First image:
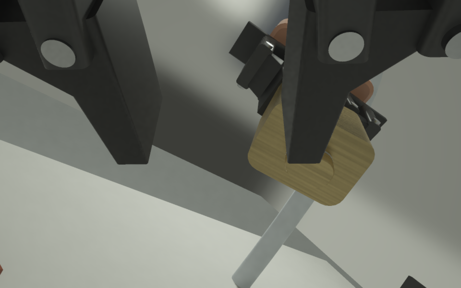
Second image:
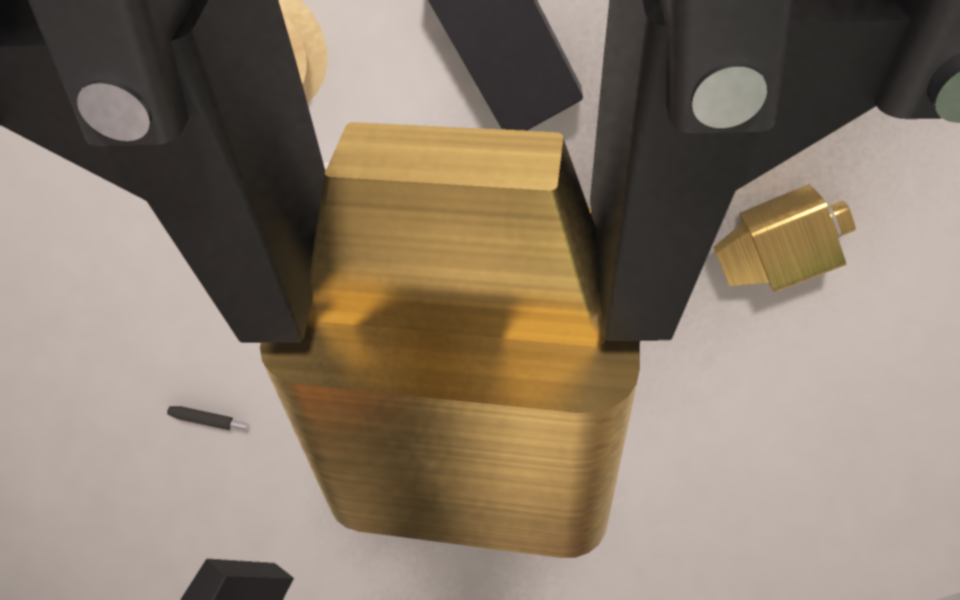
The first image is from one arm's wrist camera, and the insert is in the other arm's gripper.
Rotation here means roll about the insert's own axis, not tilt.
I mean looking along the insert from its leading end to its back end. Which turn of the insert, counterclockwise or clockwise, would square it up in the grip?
Clockwise
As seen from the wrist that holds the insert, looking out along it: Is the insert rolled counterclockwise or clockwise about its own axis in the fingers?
Clockwise
